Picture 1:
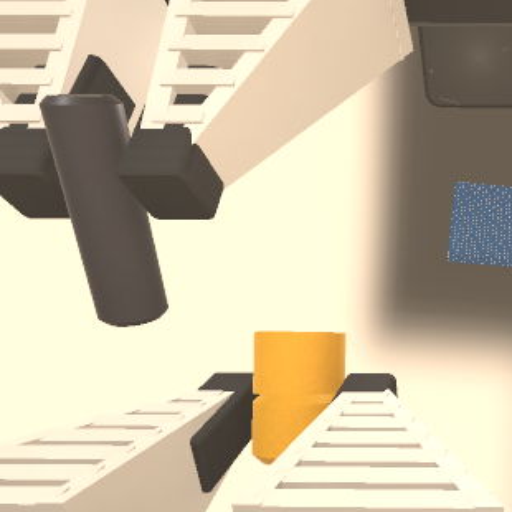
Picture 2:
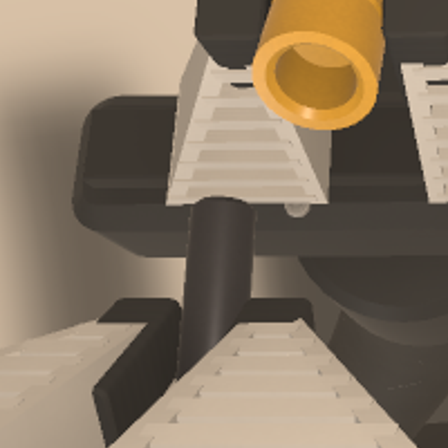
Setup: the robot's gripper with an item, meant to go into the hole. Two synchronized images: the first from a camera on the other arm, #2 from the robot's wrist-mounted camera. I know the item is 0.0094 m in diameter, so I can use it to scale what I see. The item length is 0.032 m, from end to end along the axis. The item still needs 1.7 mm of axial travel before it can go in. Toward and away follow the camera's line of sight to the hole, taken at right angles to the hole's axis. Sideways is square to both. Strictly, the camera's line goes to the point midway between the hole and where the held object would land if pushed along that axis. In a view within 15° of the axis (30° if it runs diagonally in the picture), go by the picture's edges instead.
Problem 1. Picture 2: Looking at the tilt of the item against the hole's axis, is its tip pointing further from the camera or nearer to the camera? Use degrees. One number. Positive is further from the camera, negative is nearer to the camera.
-22

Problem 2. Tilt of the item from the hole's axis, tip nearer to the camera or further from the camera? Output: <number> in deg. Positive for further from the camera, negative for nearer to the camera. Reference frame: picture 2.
-22

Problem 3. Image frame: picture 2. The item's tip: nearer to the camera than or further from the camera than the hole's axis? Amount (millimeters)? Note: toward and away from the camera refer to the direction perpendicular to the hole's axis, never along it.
Further, 27 mm

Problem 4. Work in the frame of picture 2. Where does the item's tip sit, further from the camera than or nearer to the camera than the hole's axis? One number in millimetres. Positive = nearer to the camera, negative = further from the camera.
-27

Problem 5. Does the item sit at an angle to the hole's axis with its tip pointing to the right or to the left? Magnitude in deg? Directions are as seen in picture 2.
Left, 11°

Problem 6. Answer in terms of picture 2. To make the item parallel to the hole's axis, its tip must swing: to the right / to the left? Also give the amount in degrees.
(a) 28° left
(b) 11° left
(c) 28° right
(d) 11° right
d
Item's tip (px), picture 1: [135, 317]
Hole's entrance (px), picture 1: [301, 332]
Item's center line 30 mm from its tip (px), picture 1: [84, 113]
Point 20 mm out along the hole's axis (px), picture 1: [302, 227]
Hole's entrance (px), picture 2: [314, 83]
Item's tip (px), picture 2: [224, 204]
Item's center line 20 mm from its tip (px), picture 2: [214, 335]
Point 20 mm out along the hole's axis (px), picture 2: [288, 193]
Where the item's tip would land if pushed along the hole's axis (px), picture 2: [226, 196]
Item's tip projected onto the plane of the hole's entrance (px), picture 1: [135, 328]
